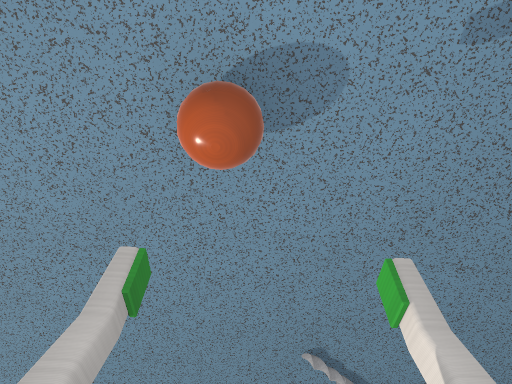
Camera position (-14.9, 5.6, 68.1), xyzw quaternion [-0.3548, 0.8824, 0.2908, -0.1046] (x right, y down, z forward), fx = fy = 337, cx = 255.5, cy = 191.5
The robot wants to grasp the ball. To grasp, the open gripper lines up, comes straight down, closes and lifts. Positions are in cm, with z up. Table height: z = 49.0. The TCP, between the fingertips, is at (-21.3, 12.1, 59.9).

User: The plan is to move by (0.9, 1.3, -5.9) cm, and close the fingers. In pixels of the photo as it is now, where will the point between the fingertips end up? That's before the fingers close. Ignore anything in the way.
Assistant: (233, 179)

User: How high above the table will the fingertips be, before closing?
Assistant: 5.0 cm

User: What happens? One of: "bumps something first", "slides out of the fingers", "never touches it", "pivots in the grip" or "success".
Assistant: never touches it

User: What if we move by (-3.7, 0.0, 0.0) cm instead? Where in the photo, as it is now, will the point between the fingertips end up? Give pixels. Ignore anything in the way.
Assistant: (331, 310)

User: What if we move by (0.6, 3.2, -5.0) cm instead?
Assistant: (212, 214)

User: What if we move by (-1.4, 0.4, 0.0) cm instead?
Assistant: (284, 289)

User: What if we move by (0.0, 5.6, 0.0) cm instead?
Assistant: (172, 329)

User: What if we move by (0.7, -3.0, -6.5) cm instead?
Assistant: (299, 118)

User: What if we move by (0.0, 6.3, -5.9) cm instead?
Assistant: (188, 240)

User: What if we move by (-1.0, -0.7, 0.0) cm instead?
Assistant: (298, 268)

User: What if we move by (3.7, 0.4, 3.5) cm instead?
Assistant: (139, 311)
